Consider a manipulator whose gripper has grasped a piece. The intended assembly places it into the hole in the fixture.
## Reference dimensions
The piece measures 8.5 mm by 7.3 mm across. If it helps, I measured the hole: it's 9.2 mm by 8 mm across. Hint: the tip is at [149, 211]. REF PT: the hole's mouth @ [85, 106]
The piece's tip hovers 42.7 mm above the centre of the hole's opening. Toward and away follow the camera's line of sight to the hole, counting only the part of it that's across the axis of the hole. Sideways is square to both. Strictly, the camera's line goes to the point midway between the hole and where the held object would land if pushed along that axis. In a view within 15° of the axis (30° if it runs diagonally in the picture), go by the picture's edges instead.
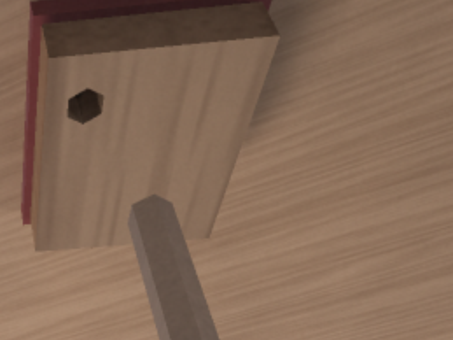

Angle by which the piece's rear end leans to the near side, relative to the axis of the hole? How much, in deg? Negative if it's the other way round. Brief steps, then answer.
If it were straight, the piece would be seen about 45° from end-on
It's seen about 39° from end-on
Its rear end leans 45 - 39 = 6° to the near side, so its tip points to the far side
So: 6
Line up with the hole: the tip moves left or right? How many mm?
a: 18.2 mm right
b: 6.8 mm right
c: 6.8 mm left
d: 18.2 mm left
c
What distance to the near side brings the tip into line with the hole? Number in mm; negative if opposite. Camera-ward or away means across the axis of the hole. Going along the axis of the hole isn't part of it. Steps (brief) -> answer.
Tip at [149, 211], hole at [85, 106]
Gap along the axis ≈ 42.7 mm
Pushed straight in, it lands at [111, 78]
Its miss has a component of 16.5 px to the near side
Scale that way ≈ 3.84 px/mm
Offset = 16.5 / 3.84 = 4.3 mm
So: -4.3
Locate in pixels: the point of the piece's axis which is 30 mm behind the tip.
[184, 325]
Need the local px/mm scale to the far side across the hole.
3.7
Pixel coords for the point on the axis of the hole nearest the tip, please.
[116, 238]
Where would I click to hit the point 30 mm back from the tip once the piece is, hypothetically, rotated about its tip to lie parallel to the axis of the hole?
[184, 337]
